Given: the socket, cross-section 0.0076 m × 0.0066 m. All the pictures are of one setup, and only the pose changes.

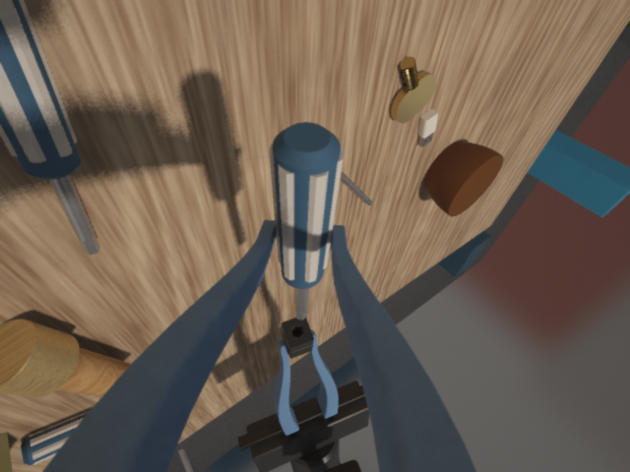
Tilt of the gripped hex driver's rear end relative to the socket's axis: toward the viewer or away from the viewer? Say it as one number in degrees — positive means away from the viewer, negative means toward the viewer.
0
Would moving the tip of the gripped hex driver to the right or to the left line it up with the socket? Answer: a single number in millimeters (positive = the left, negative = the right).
+2
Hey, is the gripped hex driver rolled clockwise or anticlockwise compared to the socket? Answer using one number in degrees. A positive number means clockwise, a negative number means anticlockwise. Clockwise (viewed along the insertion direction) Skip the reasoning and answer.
+6
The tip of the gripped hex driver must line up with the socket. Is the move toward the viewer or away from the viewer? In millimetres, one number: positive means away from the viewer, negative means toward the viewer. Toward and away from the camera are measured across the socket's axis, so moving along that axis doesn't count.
+1
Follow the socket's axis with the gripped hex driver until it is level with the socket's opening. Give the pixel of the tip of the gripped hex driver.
[300, 333]

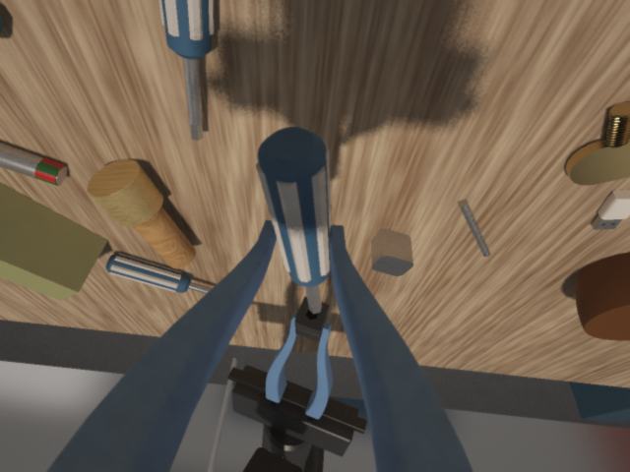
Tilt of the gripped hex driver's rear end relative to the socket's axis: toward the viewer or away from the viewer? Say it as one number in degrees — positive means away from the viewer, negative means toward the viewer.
0
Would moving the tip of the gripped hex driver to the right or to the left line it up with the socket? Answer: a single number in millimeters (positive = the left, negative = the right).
+2
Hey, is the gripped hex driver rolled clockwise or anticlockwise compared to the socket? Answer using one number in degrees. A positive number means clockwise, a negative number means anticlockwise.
-3
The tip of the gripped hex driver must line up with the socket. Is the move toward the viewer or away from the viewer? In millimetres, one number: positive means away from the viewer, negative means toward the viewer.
+2
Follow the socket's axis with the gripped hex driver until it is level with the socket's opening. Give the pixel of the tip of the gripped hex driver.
[314, 316]

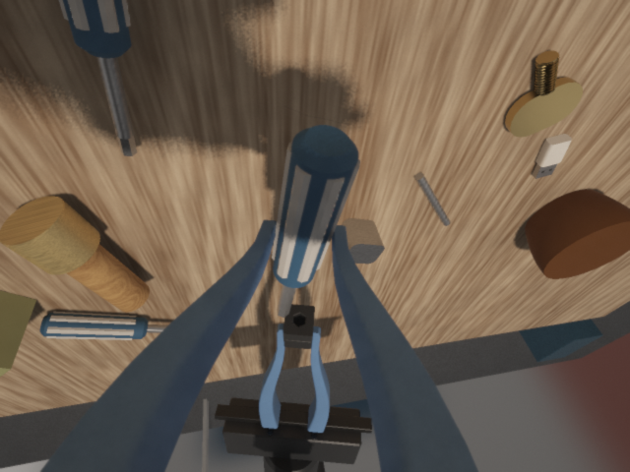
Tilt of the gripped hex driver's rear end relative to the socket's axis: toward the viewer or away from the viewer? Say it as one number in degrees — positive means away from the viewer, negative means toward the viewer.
-1
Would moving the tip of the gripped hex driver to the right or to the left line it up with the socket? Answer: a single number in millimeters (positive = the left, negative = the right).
-9
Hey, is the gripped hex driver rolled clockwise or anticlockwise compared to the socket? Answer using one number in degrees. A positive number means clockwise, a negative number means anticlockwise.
-17
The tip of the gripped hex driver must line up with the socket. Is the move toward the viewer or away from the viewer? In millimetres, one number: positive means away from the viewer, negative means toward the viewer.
-4
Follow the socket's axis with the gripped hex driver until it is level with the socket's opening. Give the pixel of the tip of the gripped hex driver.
[282, 313]

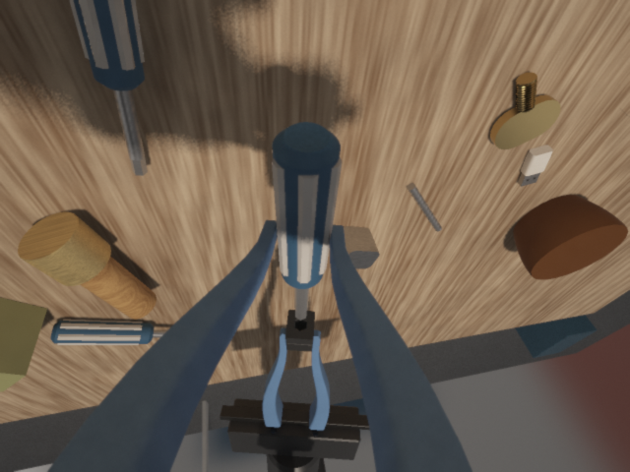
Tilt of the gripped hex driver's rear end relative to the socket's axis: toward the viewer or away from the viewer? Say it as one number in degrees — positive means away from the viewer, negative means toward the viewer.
0
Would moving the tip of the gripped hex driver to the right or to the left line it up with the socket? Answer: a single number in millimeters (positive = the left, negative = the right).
0
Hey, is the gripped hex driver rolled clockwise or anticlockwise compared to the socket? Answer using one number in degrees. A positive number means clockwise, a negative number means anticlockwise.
0
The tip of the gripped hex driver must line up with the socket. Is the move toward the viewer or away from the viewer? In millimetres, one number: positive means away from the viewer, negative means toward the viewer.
0
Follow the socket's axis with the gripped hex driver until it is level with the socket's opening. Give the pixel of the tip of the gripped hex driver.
[300, 324]

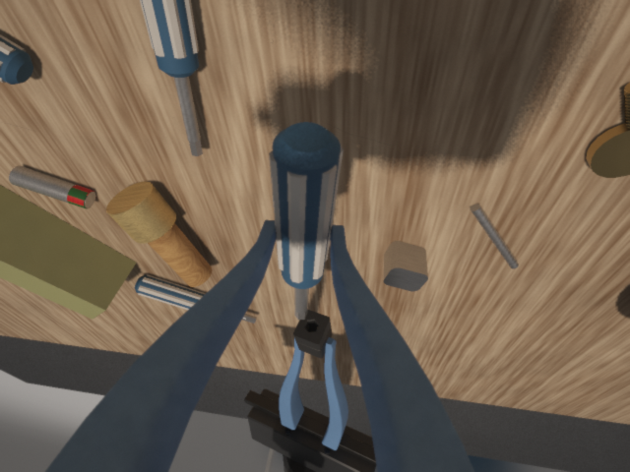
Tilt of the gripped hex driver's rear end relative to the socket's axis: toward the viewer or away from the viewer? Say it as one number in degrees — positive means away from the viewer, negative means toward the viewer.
-5
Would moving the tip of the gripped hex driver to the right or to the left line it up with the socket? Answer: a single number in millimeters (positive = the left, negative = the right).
-4
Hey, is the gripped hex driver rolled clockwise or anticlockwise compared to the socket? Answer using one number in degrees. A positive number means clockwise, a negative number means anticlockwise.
0
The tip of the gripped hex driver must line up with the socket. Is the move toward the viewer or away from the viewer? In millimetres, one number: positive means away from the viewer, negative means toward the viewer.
-4
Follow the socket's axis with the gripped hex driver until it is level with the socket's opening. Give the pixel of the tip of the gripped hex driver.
[303, 322]

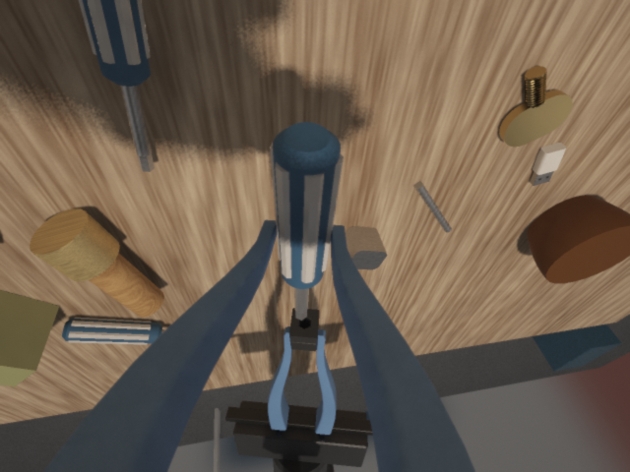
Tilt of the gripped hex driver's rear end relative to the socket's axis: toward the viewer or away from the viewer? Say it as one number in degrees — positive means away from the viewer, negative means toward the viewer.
-1
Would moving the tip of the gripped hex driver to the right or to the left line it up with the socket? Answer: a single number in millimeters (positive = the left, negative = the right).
-2
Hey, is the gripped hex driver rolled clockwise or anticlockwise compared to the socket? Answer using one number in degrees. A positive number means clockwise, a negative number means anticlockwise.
-12
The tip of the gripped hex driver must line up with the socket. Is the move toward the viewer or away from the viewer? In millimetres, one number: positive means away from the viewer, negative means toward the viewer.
0
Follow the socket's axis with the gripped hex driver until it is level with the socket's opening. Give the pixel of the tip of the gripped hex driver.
[301, 322]

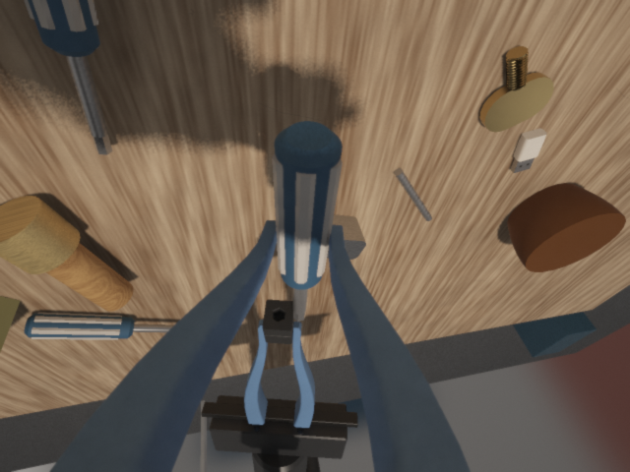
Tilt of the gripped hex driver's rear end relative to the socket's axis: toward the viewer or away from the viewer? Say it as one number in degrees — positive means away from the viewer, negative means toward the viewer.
+1
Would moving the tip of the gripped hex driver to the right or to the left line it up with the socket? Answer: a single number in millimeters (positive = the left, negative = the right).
+11
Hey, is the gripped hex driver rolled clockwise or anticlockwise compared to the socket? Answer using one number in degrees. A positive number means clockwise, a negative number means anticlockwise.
+7
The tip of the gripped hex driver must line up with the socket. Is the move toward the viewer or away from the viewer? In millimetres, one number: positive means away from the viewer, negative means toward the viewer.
+2
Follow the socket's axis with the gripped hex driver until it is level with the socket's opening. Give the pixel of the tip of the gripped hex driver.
[299, 317]

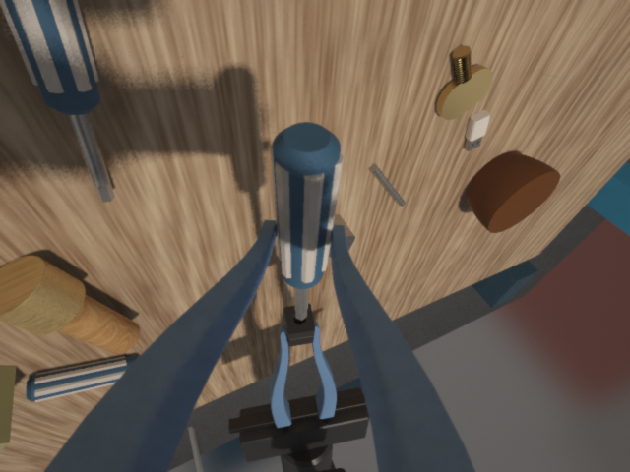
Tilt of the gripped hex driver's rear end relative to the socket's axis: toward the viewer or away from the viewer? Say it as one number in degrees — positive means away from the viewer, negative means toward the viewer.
0
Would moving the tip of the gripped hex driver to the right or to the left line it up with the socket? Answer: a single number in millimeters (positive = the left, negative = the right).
+1
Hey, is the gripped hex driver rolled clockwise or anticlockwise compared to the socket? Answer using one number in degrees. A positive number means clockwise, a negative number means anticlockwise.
+4
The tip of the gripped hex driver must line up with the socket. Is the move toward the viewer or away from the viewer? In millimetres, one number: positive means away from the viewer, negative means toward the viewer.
+4
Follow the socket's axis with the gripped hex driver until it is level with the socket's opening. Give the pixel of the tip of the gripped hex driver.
[300, 324]
